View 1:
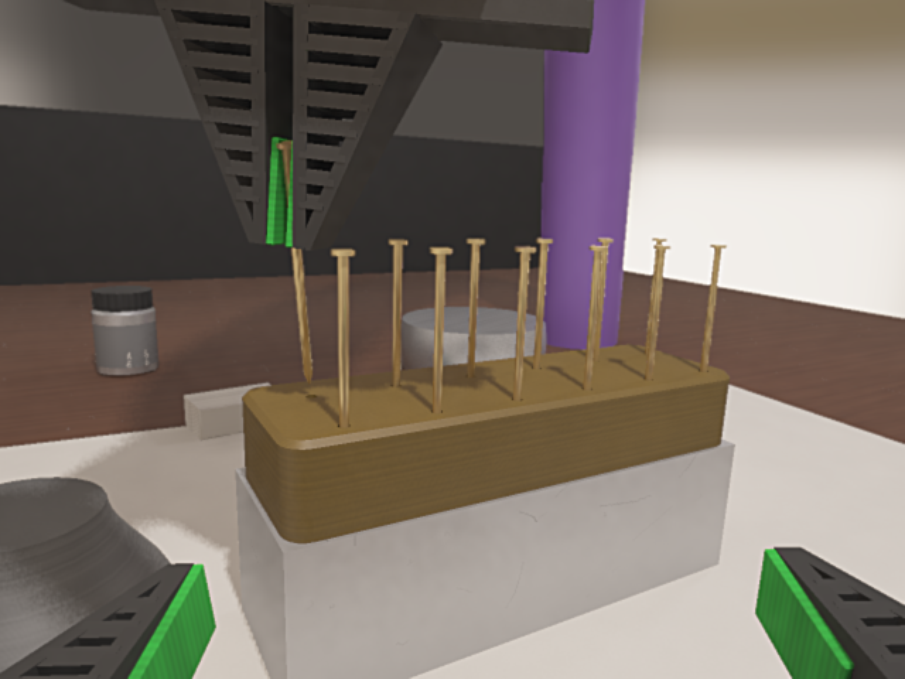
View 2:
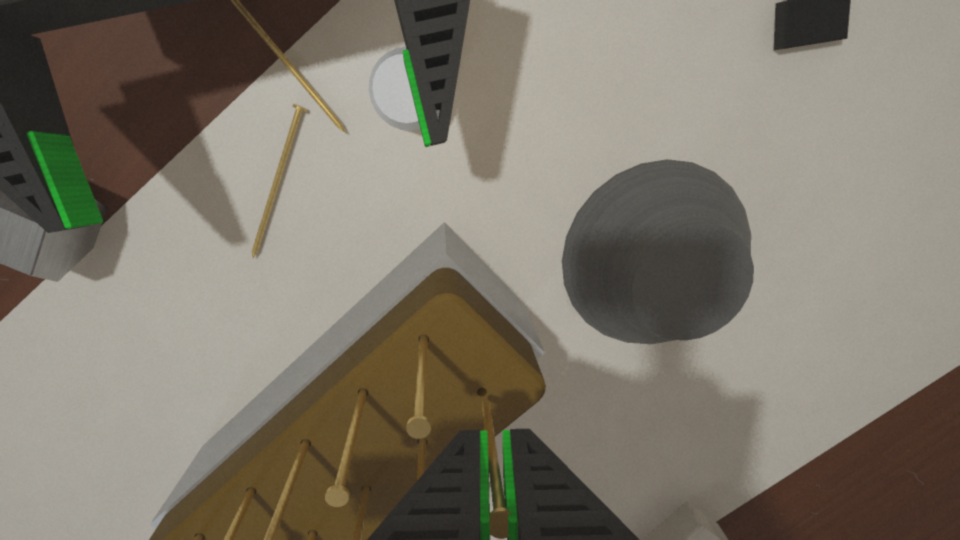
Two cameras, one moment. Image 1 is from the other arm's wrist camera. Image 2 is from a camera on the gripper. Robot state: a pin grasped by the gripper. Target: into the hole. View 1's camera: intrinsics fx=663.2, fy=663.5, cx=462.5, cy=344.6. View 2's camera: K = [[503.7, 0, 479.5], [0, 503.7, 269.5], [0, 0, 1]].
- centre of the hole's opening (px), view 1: [311, 396]
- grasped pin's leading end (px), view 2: [485, 399]
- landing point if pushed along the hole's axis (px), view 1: [309, 395]
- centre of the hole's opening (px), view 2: [481, 392]
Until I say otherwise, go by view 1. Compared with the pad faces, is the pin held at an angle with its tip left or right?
right
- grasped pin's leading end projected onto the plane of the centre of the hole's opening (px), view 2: [484, 392]
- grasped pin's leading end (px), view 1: [309, 384]
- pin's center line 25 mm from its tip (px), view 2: [489, 432]
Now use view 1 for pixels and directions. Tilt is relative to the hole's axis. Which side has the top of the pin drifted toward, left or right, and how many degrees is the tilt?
Left, 3.6°
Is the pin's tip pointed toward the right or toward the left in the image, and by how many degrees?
Toward the right, 3.6°
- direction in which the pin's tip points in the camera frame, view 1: [-0.03, 0.89, 0.46]
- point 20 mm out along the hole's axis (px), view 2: [487, 432]
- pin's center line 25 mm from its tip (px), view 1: [301, 300]
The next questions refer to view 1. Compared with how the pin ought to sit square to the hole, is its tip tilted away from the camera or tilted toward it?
Away from the camera
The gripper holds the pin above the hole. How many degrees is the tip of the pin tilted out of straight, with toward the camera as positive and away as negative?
-13.8°
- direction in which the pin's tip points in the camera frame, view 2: [-0.03, -0.09, 1.00]
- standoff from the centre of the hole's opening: 3 mm
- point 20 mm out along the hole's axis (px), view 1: [310, 325]
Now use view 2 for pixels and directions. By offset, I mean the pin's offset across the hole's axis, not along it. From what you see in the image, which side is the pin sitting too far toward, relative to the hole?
The right
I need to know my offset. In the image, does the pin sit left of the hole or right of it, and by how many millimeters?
Right of it, 1 mm
